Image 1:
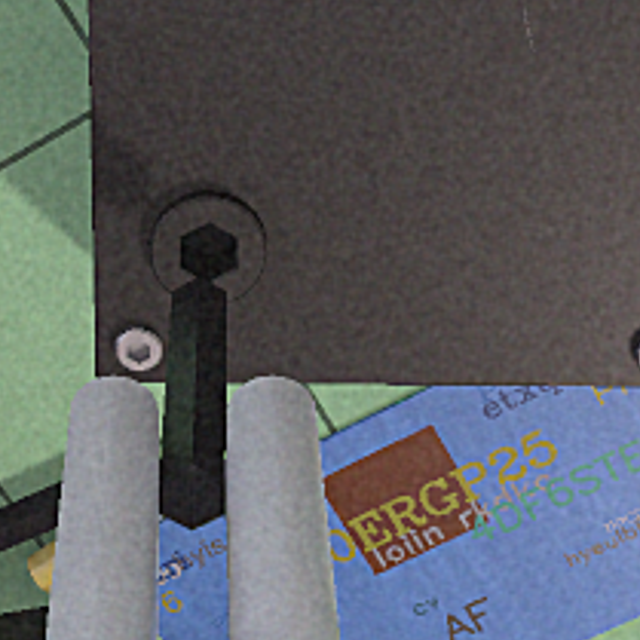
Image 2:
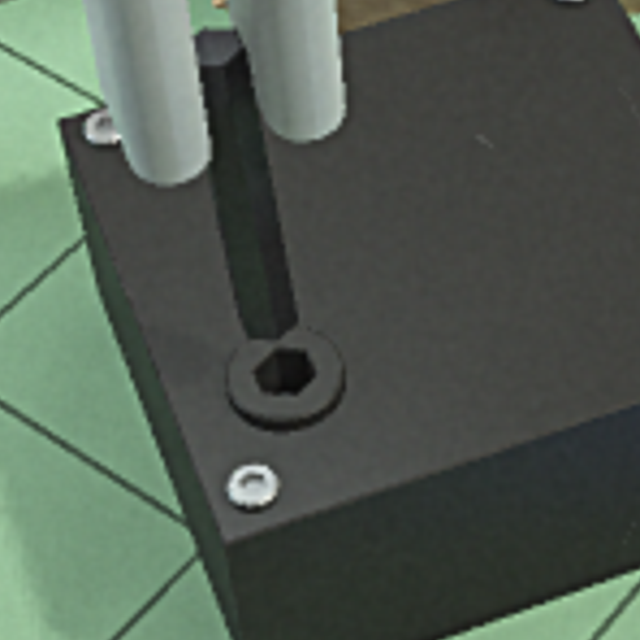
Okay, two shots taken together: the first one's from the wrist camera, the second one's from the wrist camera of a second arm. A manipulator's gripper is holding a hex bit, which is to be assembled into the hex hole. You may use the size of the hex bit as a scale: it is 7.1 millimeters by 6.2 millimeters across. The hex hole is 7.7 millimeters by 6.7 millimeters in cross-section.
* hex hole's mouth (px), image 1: [208, 253]
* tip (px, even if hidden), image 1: [199, 303]
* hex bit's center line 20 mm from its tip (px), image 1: [196, 381]
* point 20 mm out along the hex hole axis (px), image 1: [209, 326]
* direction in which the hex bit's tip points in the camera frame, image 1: [0.02, -0.48, 0.88]
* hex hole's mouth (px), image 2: [284, 371]
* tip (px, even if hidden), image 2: [269, 321]
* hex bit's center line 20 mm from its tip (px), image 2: [245, 205]
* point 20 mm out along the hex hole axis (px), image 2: [266, 261]
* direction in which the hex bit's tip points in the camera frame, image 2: [0.05, 0.66, 0.75]
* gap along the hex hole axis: 11.2 mm
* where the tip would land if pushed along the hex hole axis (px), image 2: [279, 382]
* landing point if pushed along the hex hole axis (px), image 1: [199, 264]

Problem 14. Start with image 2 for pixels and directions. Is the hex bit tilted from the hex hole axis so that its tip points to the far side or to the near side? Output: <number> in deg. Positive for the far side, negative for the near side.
-1

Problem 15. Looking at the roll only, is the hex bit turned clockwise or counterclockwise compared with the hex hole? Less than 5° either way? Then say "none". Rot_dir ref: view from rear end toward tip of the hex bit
none

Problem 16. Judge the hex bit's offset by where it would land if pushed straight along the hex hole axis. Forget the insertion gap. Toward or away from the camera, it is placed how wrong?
Too much toward the camera

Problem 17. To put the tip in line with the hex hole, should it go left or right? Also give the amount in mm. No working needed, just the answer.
0.8 mm right

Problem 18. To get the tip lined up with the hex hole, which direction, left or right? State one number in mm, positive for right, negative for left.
+0.8

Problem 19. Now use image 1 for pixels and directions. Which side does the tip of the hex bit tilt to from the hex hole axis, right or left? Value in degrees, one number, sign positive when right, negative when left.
+1

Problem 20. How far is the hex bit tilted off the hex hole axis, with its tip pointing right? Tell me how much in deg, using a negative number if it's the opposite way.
+1
